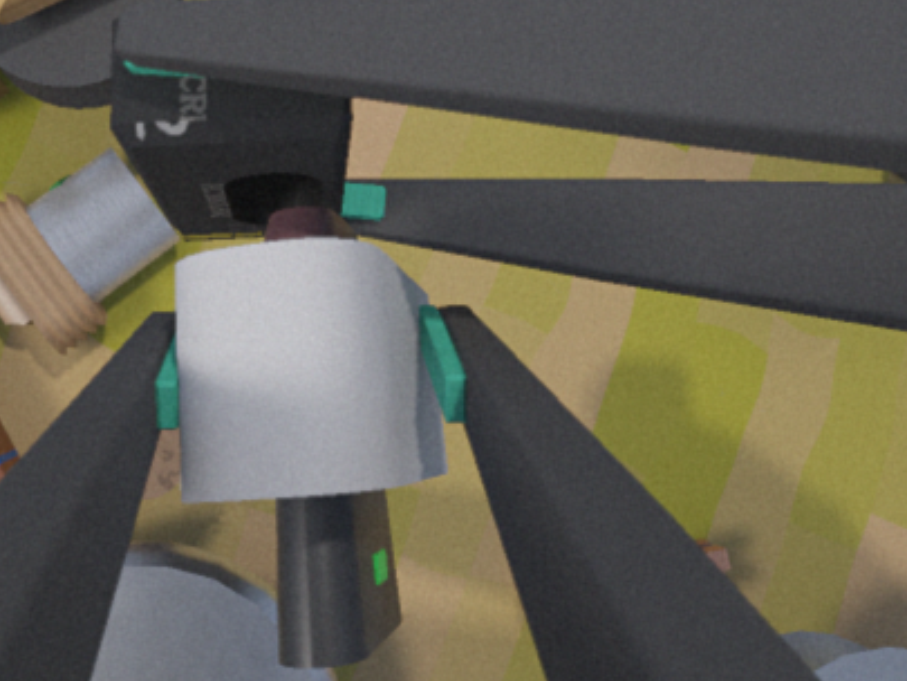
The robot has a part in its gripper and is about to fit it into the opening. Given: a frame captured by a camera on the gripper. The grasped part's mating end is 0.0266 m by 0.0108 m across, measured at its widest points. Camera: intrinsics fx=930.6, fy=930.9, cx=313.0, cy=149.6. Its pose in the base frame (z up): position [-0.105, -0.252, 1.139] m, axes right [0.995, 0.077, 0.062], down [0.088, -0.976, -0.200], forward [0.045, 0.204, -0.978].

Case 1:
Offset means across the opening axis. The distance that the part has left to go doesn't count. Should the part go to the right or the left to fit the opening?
It should go to the left.
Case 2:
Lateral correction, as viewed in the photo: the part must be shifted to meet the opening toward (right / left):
Left
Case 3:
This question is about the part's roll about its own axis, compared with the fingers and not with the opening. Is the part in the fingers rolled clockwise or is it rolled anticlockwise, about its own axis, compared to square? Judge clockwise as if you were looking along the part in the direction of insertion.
Anticlockwise
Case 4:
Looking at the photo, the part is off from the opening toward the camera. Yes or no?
Yes
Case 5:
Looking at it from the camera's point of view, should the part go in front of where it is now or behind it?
behind
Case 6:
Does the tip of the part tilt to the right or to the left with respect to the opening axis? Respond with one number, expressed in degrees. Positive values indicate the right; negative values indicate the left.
-1
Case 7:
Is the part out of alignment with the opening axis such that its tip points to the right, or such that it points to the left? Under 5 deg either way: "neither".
neither
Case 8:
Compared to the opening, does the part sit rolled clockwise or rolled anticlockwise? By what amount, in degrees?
15 deg anticlockwise
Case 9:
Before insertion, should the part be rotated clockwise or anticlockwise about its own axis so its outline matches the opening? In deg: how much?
15 deg clockwise
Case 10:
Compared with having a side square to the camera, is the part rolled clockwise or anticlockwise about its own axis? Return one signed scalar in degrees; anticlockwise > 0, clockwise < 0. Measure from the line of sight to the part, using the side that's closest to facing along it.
+14
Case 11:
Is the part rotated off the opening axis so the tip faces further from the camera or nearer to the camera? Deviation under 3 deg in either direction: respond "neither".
neither
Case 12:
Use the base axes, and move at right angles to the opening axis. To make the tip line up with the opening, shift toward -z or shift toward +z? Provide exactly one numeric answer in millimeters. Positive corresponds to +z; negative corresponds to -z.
-4.3
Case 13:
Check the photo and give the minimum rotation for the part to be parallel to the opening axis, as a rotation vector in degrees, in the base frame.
[1, 0, -1]
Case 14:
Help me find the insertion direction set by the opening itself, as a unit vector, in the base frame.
[-0.12, 0.99, -0.11]
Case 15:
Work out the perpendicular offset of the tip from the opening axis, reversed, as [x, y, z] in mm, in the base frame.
[-5.3, -1.1, -4.3]
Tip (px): (314, 225)
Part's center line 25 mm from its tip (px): (328, 408)
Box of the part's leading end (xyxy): [270, 206, 355, 241]
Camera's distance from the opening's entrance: 13.7 cm
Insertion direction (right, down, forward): [-0.05, -0.95, 0.31]
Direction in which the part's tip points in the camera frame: [-0.07, -0.95, 0.31]
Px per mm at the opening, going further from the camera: 1.8
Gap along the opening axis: 4.8 mm
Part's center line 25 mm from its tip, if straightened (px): (324, 409)
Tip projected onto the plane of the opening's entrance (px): (313, 192)
